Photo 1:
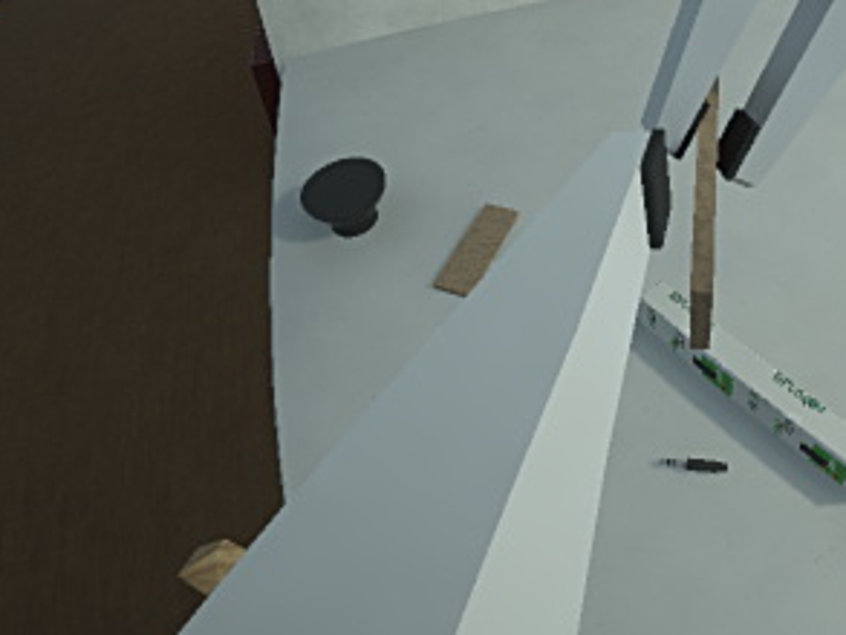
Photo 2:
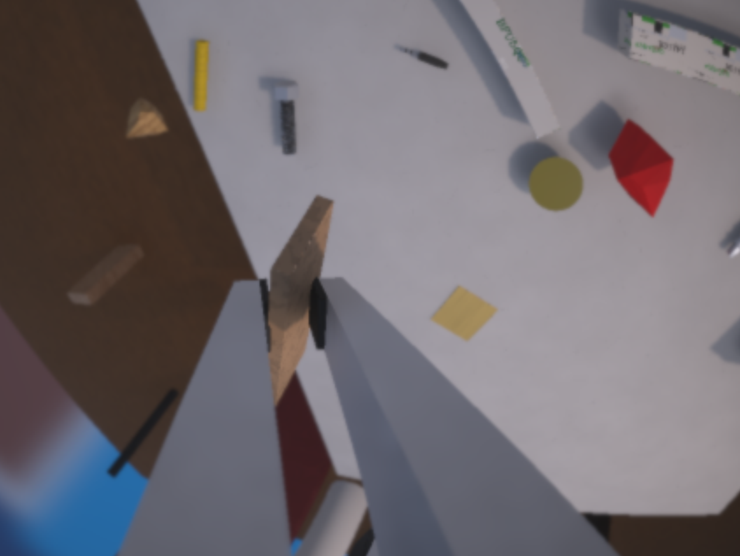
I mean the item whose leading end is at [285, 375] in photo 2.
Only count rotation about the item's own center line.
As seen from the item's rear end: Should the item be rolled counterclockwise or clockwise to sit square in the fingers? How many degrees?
Counterclockwise, 30 deg
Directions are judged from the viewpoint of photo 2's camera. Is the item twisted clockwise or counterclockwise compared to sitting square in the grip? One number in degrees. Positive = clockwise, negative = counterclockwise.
30
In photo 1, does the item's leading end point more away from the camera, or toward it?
Toward
